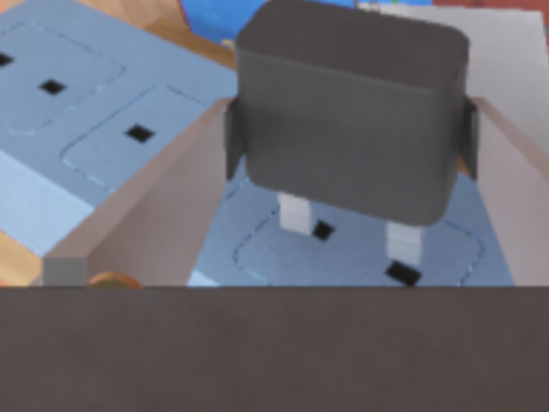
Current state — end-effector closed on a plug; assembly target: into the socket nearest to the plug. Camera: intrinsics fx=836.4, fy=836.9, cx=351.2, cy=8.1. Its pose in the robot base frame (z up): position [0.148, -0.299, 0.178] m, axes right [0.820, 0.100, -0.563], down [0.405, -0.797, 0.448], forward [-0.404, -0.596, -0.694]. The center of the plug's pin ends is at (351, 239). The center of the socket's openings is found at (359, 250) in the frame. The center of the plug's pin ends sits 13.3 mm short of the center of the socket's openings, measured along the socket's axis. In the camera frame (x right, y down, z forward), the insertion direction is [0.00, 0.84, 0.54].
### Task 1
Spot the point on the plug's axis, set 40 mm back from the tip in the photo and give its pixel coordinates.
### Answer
(351, 77)
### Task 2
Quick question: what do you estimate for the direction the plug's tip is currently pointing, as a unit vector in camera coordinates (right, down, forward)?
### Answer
[0.00, 0.84, 0.54]
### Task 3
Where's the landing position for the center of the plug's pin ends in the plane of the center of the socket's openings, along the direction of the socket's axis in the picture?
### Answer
(351, 284)
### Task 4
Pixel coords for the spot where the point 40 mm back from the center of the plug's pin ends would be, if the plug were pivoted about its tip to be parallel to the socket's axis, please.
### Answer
(351, 77)
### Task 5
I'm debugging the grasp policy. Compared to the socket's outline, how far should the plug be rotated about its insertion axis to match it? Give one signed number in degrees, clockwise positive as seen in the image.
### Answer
15°
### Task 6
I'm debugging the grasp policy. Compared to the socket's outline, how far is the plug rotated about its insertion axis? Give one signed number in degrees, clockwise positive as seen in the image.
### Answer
-15°
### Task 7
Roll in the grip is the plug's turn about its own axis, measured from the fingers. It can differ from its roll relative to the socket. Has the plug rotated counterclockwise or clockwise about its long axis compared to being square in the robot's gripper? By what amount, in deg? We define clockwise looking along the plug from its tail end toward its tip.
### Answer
clockwise, 19 degrees
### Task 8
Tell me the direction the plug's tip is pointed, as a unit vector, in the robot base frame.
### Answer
[0.12, -0.99, 0.00]
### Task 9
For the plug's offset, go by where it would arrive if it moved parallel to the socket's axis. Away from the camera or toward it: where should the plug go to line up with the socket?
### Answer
Away from it
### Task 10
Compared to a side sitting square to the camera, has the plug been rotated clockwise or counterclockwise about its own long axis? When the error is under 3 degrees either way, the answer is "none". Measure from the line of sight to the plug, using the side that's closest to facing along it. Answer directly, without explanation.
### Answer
clockwise
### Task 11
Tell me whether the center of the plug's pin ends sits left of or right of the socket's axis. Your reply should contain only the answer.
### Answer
left
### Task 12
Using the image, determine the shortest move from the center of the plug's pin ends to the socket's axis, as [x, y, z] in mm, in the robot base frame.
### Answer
[-3.6, -0.4, -8.3]
